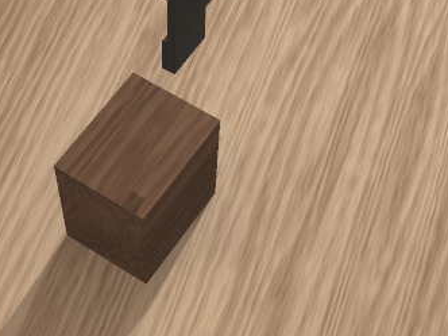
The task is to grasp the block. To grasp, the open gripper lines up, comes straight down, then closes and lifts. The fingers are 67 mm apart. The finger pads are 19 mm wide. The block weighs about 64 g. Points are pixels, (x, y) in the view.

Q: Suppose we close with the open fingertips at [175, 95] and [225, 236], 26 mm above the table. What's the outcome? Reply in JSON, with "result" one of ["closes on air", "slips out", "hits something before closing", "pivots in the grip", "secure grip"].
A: {"result": "slips out"}
